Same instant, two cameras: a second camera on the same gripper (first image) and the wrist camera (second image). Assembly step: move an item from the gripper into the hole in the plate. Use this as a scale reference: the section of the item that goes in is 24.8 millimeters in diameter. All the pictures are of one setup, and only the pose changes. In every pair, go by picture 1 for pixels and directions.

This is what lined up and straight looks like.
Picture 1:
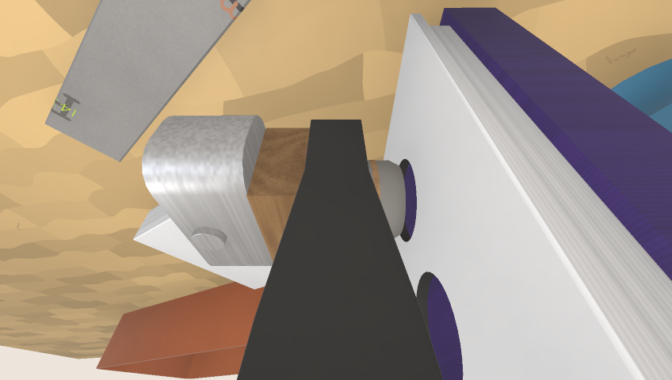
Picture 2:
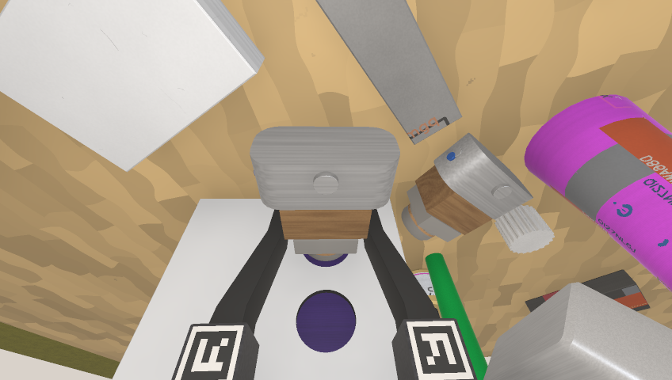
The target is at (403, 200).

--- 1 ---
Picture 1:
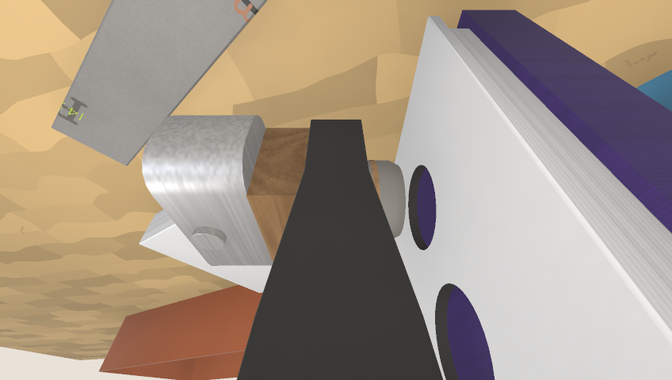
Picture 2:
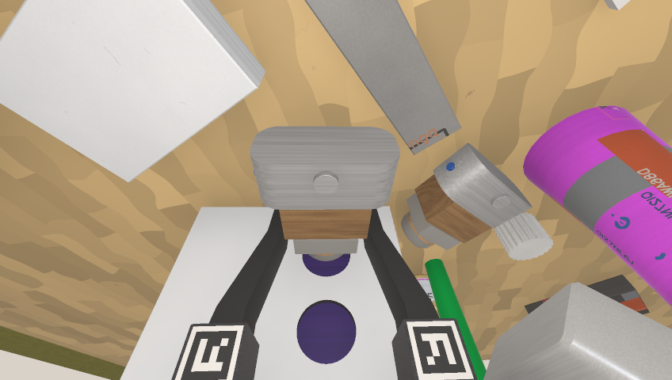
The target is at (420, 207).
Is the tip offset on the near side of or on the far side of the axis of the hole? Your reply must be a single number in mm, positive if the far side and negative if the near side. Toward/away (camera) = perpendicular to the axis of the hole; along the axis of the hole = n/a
1.8

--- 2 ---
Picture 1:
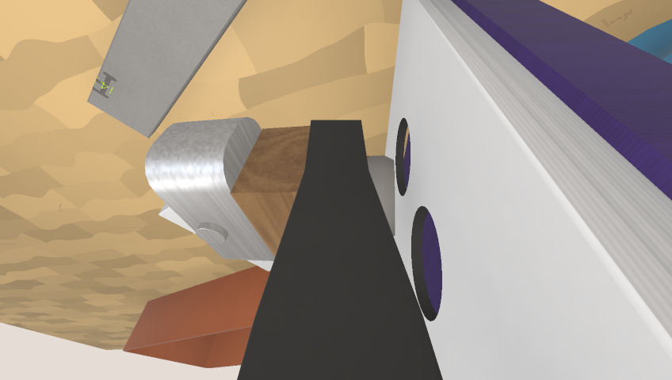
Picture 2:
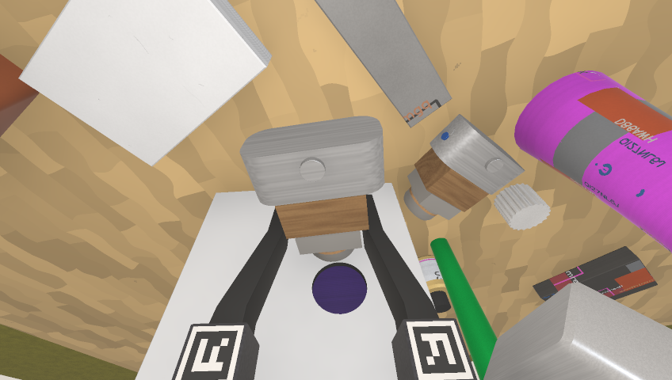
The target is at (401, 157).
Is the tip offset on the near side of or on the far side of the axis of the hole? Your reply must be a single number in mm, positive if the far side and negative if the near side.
-10.8

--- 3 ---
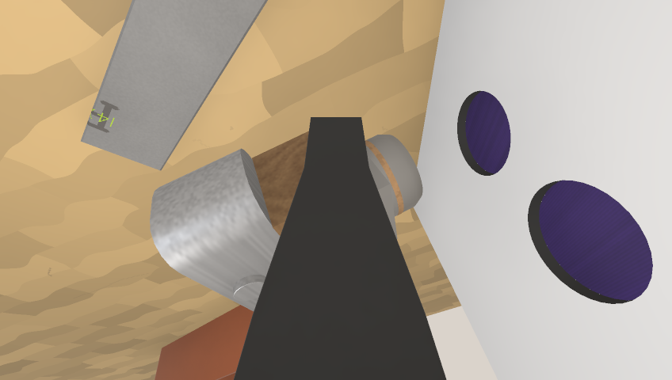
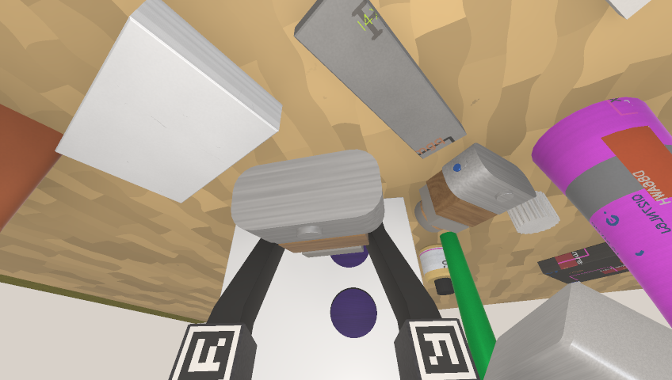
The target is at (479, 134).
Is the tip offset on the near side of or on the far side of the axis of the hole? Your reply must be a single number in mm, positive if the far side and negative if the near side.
2.5

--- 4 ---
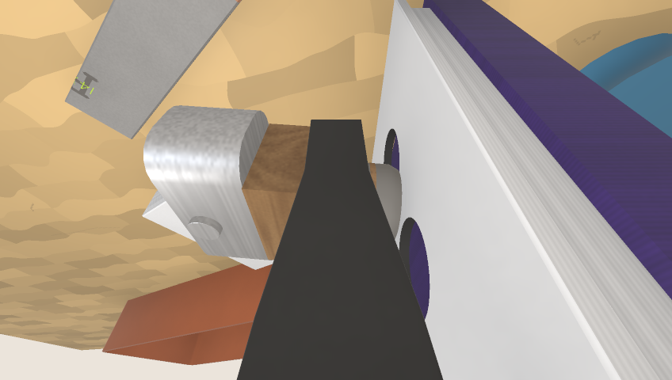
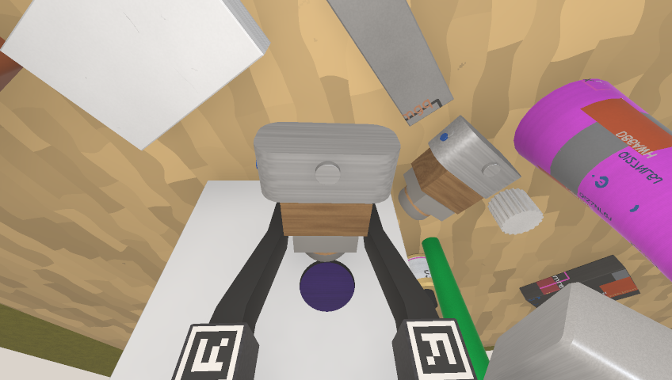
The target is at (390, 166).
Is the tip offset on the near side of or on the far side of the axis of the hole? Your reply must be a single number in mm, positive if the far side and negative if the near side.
-10.2

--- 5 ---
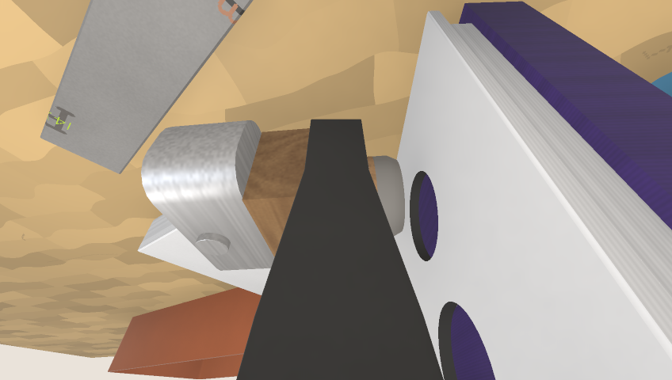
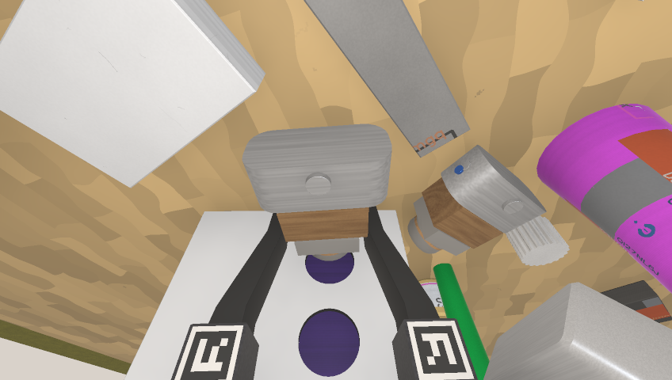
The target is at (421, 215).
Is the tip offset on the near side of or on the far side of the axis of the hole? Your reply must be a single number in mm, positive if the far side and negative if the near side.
4.2
